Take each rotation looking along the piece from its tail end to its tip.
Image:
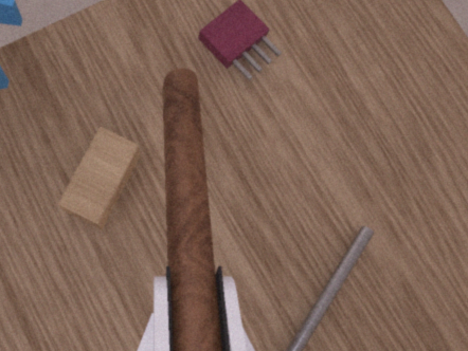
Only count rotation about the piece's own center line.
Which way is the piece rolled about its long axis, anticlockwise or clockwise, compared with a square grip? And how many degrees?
5.2° clockwise

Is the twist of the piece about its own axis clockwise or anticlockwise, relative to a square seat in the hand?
Clockwise
